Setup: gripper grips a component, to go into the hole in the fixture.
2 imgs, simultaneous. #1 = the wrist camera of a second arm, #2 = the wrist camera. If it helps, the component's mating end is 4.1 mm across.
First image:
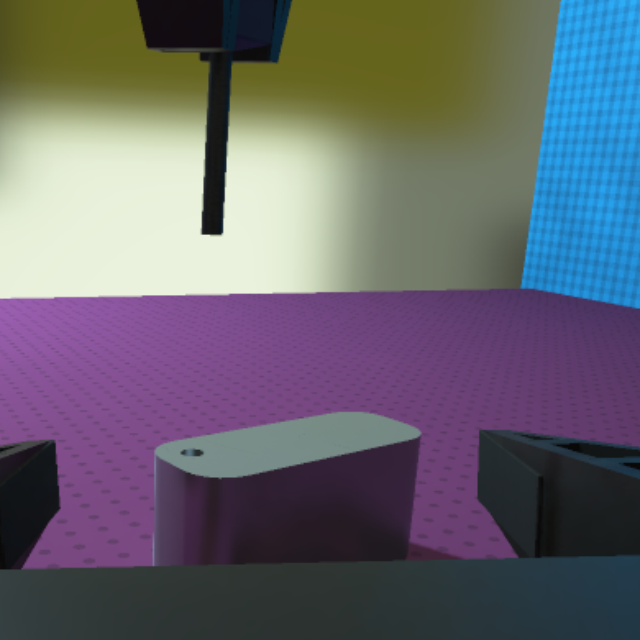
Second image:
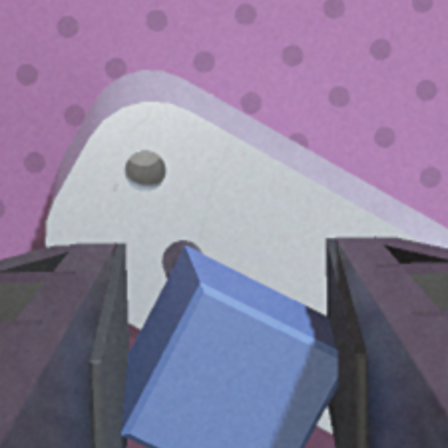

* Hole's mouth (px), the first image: x=192, y=452
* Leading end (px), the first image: x=211, y=235
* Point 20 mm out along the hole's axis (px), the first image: x=194, y=356
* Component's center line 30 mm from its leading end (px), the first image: x=220, y=67
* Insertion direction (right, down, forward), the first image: [-0.05, 0.95, 0.30]
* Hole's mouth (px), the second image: x=145, y=170
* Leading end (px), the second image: x=183, y=261
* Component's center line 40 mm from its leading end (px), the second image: x=225, y=367
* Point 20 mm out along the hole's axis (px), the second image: x=147, y=201
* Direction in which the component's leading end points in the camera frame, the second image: [-0.10, -0.21, 0.97]
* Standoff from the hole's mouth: 43.5 mm
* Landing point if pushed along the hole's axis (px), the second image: x=172, y=183
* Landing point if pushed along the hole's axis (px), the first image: x=205, y=449

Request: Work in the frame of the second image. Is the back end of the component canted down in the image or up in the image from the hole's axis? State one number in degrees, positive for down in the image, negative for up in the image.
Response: 0

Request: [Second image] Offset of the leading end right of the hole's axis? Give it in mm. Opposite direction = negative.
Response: 3.2

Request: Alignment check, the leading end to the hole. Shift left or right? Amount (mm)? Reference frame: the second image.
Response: Left, 3.2 mm

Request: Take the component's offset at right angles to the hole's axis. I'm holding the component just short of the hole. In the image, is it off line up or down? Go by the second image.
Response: down

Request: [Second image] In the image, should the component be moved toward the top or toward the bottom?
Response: Top

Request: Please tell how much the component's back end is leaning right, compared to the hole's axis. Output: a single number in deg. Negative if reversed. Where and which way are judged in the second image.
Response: 3

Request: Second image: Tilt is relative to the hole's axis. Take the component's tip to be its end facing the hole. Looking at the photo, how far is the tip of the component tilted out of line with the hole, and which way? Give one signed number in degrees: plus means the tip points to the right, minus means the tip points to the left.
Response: -3°
